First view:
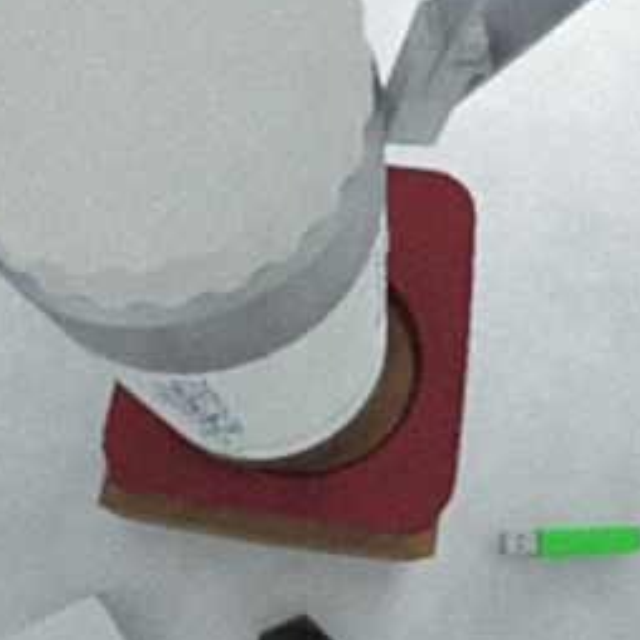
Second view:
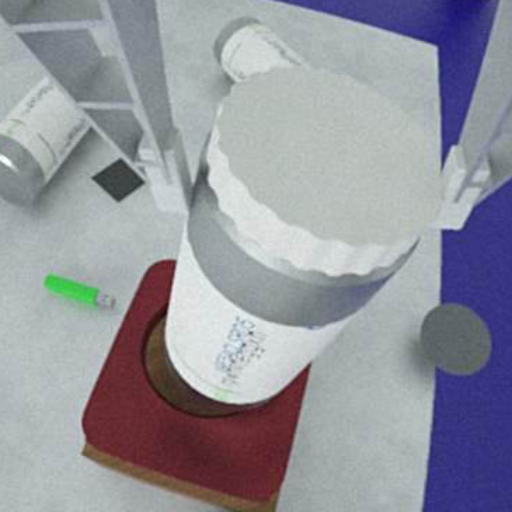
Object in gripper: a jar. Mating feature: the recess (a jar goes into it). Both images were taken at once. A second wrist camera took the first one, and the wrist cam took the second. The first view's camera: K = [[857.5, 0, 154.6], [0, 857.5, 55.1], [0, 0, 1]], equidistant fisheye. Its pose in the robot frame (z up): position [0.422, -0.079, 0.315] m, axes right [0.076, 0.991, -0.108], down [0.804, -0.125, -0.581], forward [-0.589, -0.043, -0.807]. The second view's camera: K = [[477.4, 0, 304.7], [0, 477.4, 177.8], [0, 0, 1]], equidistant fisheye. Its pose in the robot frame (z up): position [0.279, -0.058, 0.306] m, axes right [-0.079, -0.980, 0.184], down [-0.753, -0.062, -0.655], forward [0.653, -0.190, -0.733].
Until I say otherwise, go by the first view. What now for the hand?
Swing the jar's rear end 7.4° right, pivoting on its leading end. Move the jar 8.7 mm right and 1.7 mm farther from the camera. Then guide it straight in.
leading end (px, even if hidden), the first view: (269, 356)
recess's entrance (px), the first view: (302, 357)
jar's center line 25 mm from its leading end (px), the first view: (257, 330)
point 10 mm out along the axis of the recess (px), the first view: (303, 348)
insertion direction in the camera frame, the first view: [0.11, 0.58, 0.81]
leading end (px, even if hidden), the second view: (228, 350)
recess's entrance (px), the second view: (209, 351)
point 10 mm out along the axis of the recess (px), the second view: (209, 344)
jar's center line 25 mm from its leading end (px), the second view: (238, 331)
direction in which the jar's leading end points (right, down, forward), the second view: [-0.31, 0.63, 0.71]
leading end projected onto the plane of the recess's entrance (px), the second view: (227, 353)
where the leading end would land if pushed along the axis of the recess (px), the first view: (269, 360)
